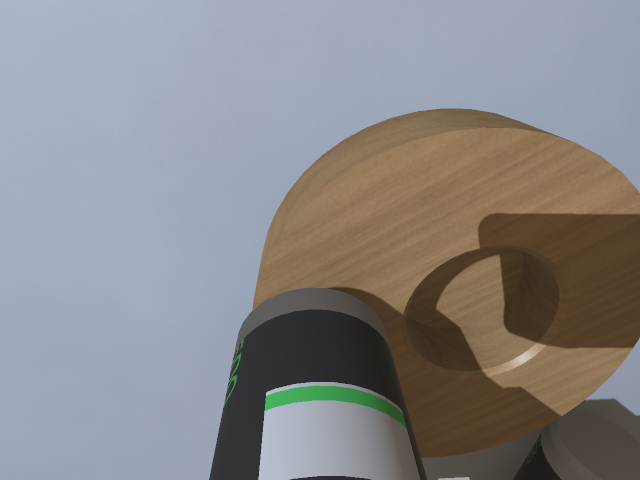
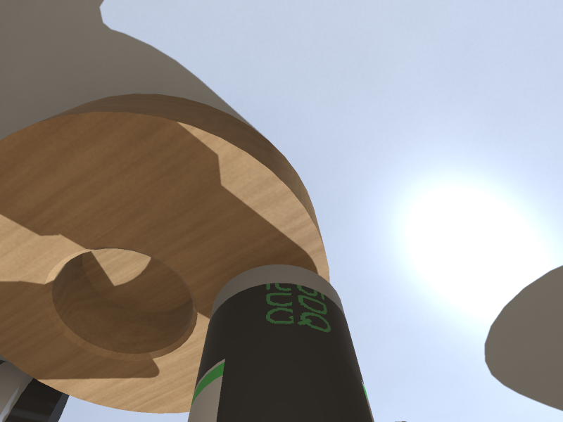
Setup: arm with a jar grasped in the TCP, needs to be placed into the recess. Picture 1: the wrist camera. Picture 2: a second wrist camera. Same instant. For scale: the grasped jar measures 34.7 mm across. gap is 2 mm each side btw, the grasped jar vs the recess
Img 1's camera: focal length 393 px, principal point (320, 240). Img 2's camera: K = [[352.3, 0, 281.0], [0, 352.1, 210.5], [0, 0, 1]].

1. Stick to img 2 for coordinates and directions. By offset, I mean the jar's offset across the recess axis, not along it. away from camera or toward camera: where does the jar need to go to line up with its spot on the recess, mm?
away from camera, 13.7 mm
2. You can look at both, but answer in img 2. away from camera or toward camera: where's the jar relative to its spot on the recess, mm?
toward camera, 13.7 mm
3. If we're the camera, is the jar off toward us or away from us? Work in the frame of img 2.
toward us
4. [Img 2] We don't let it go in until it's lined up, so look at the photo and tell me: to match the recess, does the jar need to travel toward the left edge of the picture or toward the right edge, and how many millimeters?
Toward the left edge, 41.0 mm
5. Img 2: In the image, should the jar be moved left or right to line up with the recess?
Left
